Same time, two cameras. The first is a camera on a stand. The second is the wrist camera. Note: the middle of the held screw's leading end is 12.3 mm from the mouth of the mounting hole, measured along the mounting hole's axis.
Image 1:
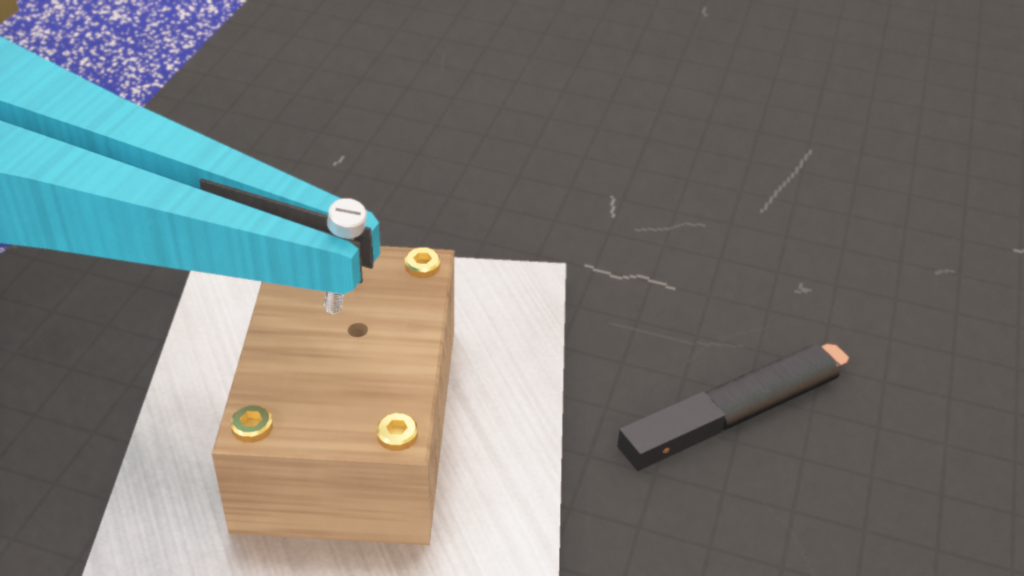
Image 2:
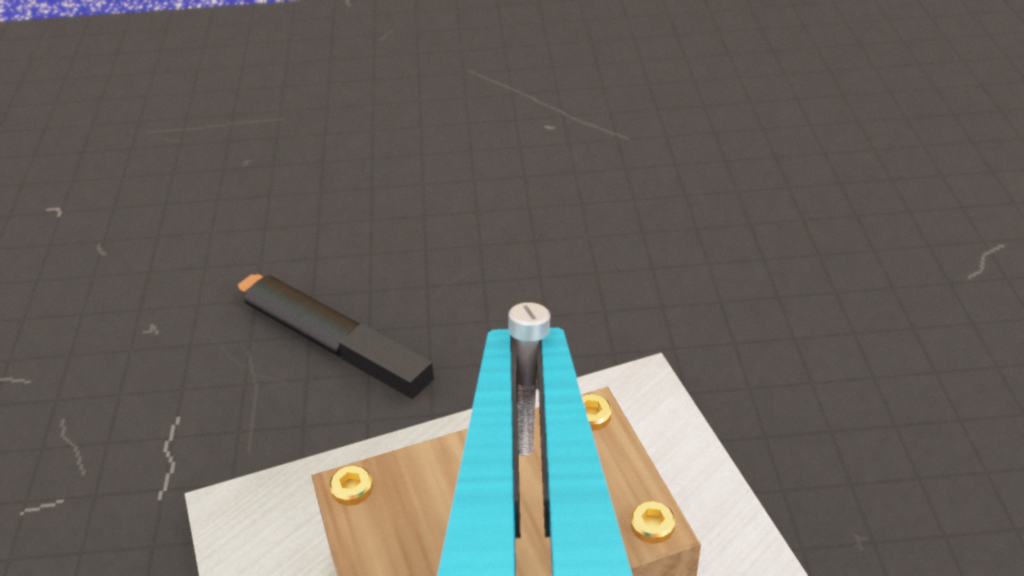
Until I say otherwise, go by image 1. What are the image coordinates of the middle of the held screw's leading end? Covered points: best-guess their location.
(332, 307)
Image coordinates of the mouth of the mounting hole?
(357, 329)
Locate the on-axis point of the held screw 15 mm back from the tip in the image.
(342, 249)
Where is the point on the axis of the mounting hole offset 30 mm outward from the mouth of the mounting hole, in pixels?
(347, 197)
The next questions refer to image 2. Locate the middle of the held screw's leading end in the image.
(523, 450)
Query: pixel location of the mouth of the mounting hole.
(477, 501)
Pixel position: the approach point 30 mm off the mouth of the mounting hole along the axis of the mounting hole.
(465, 369)
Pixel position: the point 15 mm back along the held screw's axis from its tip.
(527, 366)
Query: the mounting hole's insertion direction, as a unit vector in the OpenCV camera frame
[0.03, 0.74, 0.67]
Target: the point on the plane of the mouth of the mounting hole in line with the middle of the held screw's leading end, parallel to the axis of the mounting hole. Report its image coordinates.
(525, 500)
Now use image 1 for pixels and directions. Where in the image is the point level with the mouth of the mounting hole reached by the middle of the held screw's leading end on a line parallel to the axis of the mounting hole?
(337, 358)
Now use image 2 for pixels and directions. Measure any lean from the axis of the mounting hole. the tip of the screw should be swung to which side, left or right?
right
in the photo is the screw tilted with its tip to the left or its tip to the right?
left
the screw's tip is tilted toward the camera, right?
yes
